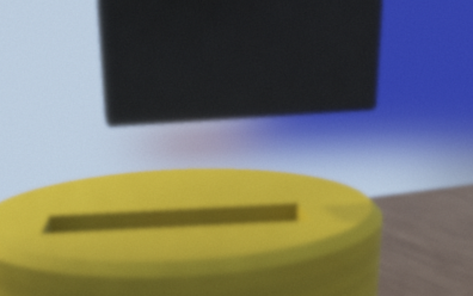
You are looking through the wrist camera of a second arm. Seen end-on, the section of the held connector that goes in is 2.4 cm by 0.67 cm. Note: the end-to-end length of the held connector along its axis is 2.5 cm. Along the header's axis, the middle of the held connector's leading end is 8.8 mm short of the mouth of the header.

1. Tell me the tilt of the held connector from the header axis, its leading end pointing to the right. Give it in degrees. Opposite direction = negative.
0
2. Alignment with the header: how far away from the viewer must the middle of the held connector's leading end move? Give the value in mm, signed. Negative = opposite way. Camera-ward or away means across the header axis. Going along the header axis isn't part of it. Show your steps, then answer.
Leading end at (235, 114), header at (174, 218)
Gap along the axis ≈ 8.8 mm
Pushed straight in, it lands at (236, 209)
Its miss has a component of 6.1 px away from the viewer
Scale that way ≈ 2.5 px/mm
Offset = 6.1 / 2.5 = 2.4 mm
=> -2.4
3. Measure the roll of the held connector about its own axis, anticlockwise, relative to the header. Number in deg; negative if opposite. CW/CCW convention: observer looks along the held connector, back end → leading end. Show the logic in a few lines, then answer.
Across its leading end, its midline runs from (105, 123) to (364, 106)
Matched to the header, that would run from (105, 121) to (366, 107)
So it's rolled about 4° anticlockwise
=> 4
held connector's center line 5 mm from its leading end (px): (235, 56)
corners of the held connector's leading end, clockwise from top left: (104, 118), (352, 102), (376, 110), (106, 128)
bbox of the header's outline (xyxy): [40, 203, 311, 234]
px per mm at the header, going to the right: 10.6
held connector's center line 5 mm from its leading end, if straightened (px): (235, 56)
